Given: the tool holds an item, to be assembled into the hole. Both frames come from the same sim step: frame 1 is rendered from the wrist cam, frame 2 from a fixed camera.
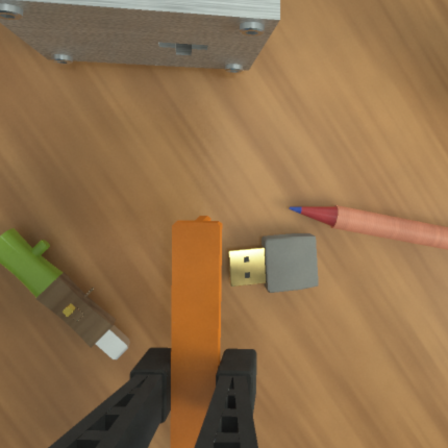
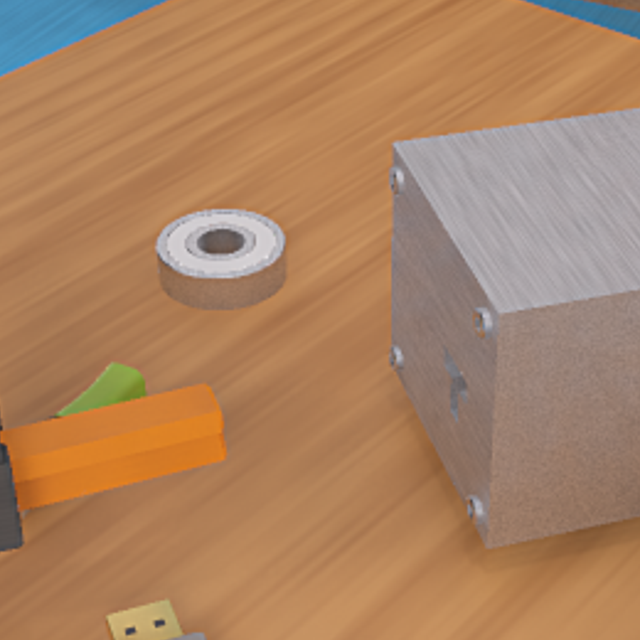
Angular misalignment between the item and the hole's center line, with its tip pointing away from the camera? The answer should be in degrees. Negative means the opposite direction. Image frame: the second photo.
-2
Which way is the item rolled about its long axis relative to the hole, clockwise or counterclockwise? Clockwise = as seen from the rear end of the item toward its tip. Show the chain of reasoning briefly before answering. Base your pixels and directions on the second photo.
Across its tip, its midline runs from (215, 399) to (226, 451)
Matched to the hole, that would run from (217, 402) to (224, 448)
So it's rolled about 12° counterclockwise
So: counterclockwise
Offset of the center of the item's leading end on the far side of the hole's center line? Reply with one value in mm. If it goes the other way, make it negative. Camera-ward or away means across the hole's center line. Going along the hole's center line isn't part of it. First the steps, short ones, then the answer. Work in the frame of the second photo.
The second photo: tip at (221, 425), hole at (454, 390)
The first photo: tip at (200, 218), hole at (183, 49)
Let g be the gap along the axis, d the offset away from the second photo's camera, and s the offset downward in the second photo
s ≈ -1.6 mm
In the second photo it looks 42.5 mm out along the axis: 0.96 g + 0.27 d = 42.5
In the first photo it looks 5.0 mm across the axis (right is positive): -0.77 d + 0.64 s = 5.0
Solving: g = 46.5 mm, d = -7.8 mm
So: -7.8
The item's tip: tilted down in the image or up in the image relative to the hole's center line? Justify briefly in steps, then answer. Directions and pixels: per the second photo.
Tip at (221, 425)
30 mm back along its center line: (53, 466)
If it were straight, that would be at (51, 457)
The difference has a component of 9.6 px down in the image
At about 5.71 px/mm, that's 9.6 / 5.71 = 1.7 mm
Its rear end leans asin(1.7 / 30) = 3° that way, so its tip points up in the image
So: up
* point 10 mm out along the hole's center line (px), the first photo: (183, 85)
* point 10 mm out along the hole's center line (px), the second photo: (405, 400)
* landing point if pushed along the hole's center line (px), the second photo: (464, 380)
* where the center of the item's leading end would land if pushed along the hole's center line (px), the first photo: (202, 45)
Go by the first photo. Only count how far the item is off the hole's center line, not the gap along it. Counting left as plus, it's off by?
-5.2 mm
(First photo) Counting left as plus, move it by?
5.2 mm
